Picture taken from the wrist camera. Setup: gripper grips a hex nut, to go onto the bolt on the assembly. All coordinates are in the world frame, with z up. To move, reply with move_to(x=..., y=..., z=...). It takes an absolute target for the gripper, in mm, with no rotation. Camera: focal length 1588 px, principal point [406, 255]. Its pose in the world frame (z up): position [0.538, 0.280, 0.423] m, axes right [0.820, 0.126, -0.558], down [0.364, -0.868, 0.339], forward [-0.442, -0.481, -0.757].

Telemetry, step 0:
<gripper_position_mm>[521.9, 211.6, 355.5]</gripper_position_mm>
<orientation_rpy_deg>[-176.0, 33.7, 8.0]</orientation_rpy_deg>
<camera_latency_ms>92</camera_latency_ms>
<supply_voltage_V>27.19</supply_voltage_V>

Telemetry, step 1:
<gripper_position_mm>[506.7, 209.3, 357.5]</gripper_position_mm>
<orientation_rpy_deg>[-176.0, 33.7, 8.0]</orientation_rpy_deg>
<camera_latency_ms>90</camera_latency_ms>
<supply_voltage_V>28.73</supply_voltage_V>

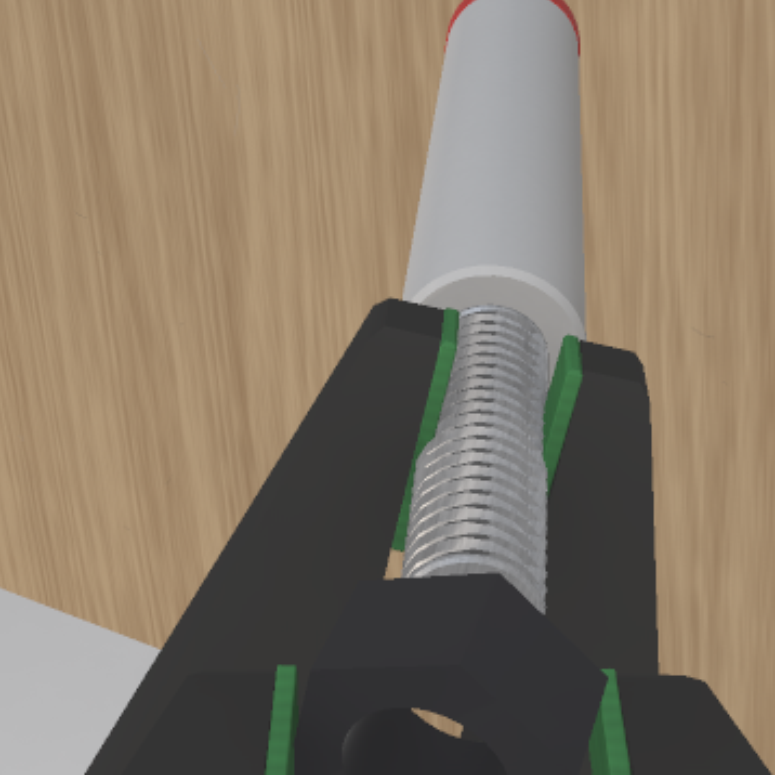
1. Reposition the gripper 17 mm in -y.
move_to(x=506.7, y=192.3, z=357.5)

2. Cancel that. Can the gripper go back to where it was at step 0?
move_to(x=521.9, y=211.6, z=355.5)
